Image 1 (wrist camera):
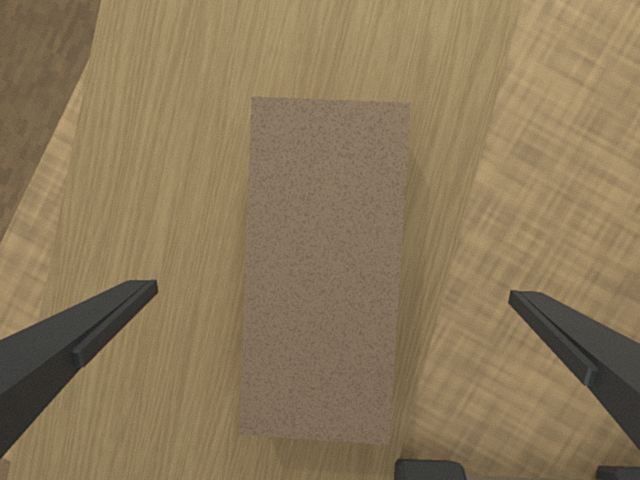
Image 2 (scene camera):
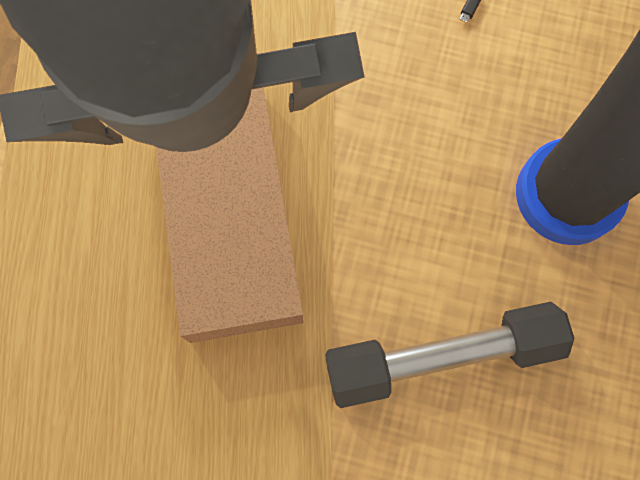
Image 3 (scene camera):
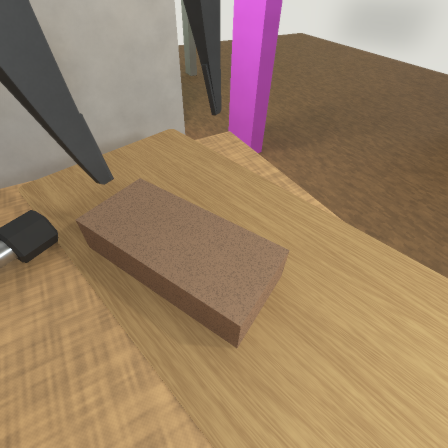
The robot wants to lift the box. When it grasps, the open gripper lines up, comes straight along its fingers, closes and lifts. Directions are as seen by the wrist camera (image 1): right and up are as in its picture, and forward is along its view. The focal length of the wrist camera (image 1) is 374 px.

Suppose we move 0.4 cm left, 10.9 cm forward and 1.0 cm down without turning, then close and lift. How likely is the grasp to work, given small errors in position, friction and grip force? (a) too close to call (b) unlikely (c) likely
a
